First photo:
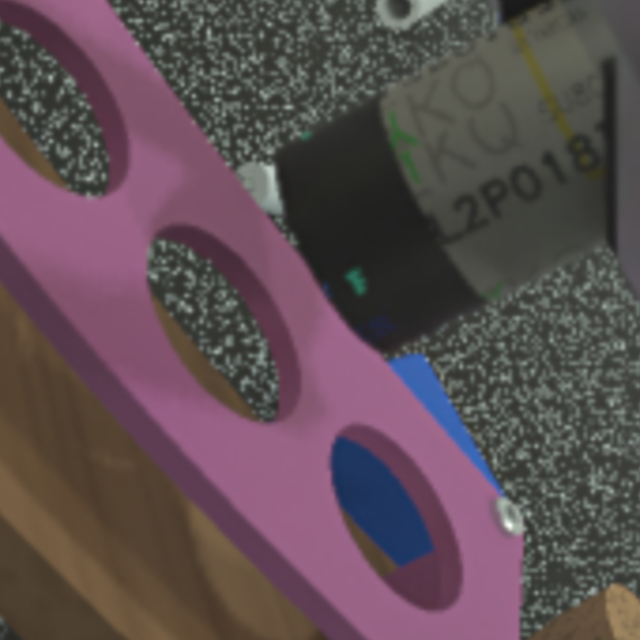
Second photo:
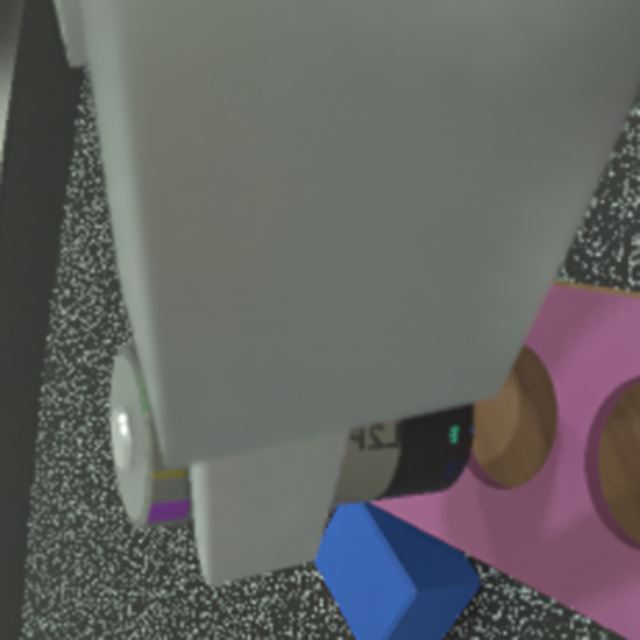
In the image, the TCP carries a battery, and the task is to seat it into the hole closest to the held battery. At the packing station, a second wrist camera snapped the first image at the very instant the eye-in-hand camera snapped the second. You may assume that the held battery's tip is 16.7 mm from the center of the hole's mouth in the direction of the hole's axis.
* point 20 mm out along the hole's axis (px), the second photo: (414, 412)
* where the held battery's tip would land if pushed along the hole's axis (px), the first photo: (227, 321)
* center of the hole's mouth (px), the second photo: (501, 414)
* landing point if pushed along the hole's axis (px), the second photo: (501, 414)
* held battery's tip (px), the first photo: (335, 250)
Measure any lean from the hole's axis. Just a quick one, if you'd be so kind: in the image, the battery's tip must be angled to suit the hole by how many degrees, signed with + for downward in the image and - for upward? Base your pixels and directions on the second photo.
+4.3°
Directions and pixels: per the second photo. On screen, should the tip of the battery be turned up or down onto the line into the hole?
down
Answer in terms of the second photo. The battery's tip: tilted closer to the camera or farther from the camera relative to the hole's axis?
closer
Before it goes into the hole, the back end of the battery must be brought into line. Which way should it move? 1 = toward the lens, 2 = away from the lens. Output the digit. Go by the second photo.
1
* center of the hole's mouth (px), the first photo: (227, 321)
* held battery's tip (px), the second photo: (429, 413)
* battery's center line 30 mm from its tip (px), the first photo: (574, 124)
